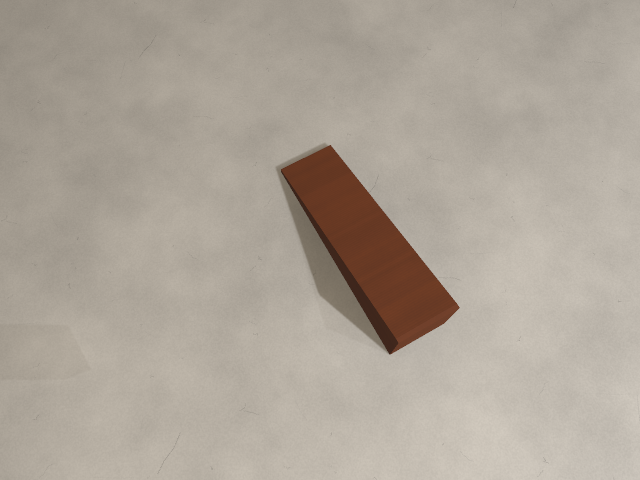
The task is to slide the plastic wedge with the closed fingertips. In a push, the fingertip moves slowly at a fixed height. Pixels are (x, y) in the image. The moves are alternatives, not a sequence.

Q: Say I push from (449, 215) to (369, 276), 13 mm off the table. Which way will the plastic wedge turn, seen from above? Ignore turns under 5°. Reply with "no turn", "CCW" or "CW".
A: CW

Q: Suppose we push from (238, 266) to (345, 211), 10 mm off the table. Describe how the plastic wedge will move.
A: It slides, and turns clockwise by about 20° (seen from above).

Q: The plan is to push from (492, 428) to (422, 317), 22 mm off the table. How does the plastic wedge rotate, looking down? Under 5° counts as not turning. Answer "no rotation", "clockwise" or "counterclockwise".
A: no rotation

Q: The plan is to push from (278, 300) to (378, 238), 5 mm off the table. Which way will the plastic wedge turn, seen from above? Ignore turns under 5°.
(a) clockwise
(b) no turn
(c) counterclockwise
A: a

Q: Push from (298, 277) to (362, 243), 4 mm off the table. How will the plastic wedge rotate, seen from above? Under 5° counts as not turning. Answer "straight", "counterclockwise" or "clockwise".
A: clockwise

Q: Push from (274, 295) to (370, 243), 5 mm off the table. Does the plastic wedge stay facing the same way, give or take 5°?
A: No.
